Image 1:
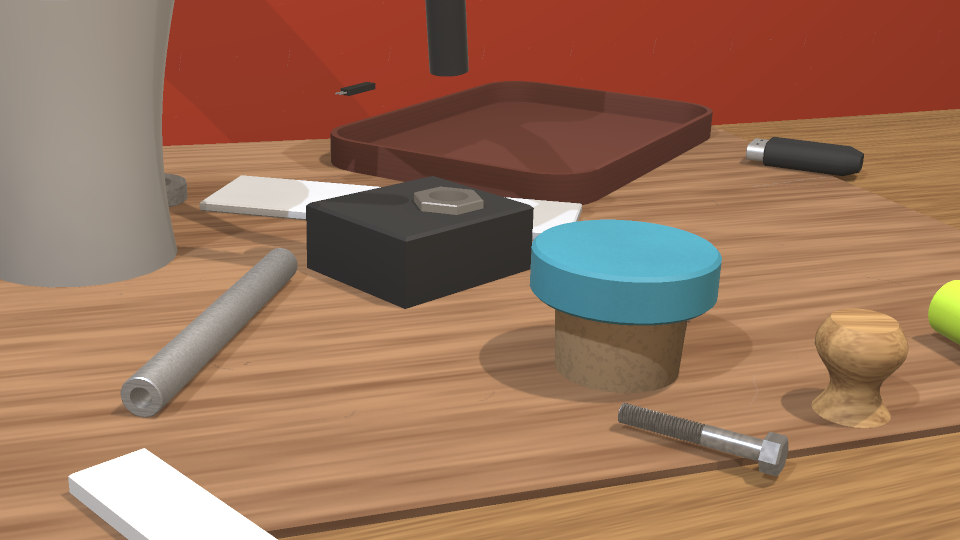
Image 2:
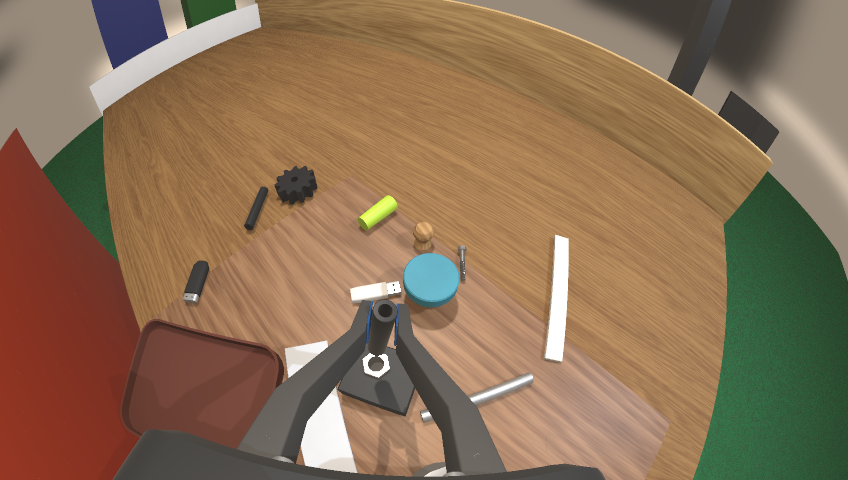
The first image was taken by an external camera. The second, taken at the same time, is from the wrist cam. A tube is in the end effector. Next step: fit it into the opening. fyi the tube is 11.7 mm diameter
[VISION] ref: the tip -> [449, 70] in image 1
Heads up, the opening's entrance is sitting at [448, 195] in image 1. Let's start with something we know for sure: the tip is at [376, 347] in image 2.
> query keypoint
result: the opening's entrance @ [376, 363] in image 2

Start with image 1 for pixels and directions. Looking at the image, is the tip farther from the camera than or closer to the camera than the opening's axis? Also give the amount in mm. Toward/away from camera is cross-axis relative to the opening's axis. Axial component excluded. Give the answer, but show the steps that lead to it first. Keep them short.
Image 1: tip at [449, 70], opening at [448, 195]
Image 2: tip at [376, 347], opening at [376, 363]
Let g be the gap along the axis, d the offset away from image 1's camera, and s the offset to the right in image 1
s ≈ -0.7 mm
In image 1 it looks 37.0 mm out along the axis: 0.96 g + 0.27 d = 37.0
In image 2 it looks 4.1 mm across the axis (right is positive): -0.99 d - 0.11 s = 4.1
Solving: g = 39.7 mm, d = -4.1 mm
Final answer: 4.1 mm closer
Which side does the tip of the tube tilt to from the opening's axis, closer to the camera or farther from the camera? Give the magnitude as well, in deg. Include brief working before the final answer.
If it were straight, the tube would be seen about 80° from end-on
It's seen about 73° from end-on
Its upper end leans 80 - 73 = 7° closer to the camera, so its tip points farther from the camera
Final answer: 7° farther
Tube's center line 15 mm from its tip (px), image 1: [446, 20]
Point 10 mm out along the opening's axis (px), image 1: [449, 164]
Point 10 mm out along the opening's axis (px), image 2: [374, 360]
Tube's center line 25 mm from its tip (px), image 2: [379, 334]
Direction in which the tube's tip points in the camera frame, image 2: [-0.20, 0.59, 0.79]
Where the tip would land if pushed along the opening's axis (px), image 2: [381, 362]
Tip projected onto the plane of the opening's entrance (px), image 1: [446, 199]
